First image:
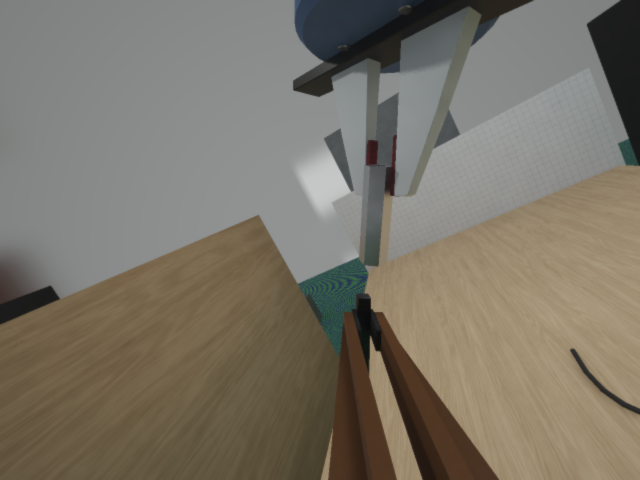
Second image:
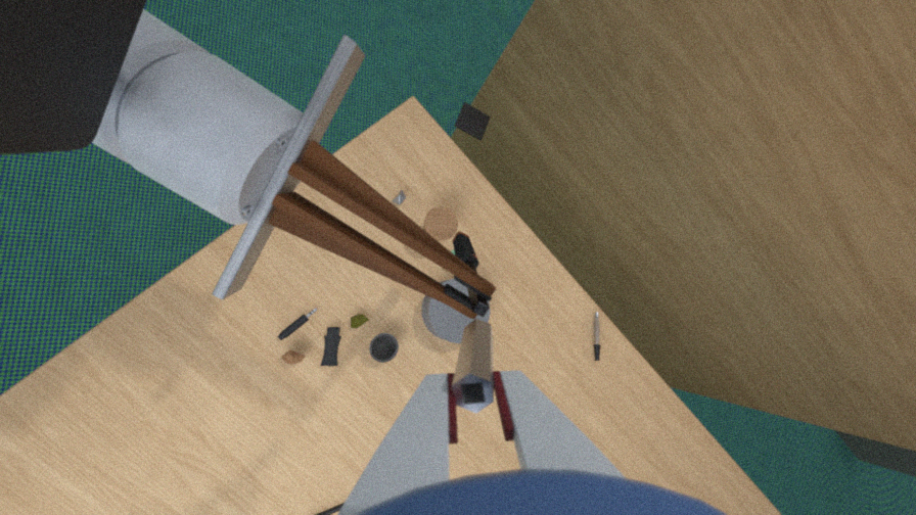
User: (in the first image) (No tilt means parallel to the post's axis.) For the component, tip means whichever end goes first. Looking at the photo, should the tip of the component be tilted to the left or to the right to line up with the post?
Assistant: To the right.

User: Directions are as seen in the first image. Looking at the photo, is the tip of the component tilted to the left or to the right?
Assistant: To the left.

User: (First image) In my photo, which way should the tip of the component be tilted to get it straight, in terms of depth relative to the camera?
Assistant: Toward the camera

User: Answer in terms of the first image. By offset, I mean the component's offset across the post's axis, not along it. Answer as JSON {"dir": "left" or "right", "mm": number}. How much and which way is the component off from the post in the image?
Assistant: {"dir": "right", "mm": 4.0}

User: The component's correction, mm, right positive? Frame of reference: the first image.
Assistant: -4.0 mm
